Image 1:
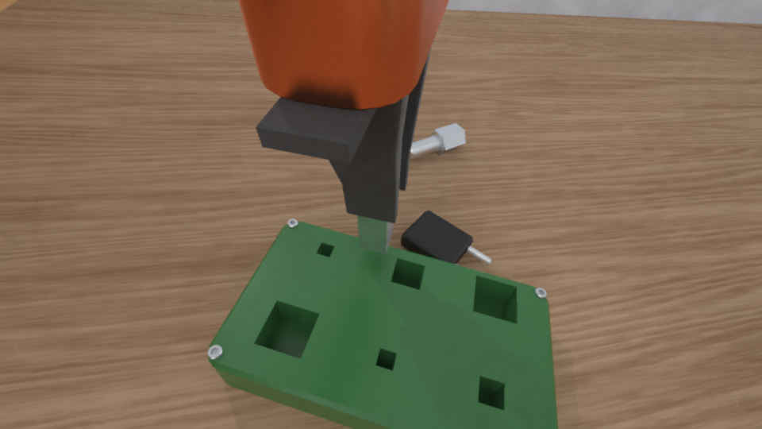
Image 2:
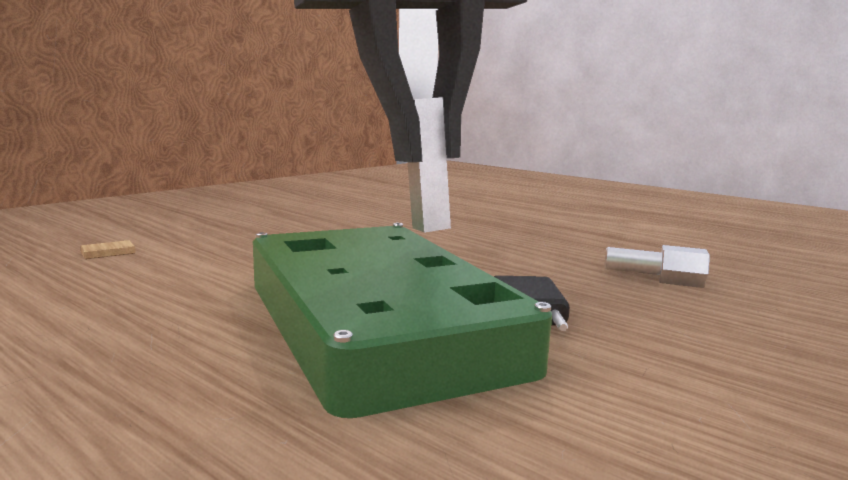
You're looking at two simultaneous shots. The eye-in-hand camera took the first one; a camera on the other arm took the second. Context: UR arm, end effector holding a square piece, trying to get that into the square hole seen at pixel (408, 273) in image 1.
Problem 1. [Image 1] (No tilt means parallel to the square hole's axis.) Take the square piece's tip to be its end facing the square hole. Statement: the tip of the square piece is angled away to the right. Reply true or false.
true
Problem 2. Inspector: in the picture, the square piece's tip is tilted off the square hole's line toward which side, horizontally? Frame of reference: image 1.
Right
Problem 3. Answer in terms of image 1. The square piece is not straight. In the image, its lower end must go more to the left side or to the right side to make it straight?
left
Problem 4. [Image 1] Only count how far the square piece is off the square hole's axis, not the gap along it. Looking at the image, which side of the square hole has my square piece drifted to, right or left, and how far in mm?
Left, 21 mm
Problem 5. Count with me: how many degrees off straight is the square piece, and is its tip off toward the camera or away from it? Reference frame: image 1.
4 degrees, away from the camera.
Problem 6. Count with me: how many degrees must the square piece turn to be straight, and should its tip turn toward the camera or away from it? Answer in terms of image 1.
4 degrees, toward the camera.
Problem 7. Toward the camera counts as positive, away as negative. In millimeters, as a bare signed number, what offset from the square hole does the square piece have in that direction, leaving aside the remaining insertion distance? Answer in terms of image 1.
-9
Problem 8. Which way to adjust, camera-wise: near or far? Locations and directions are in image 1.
Near.
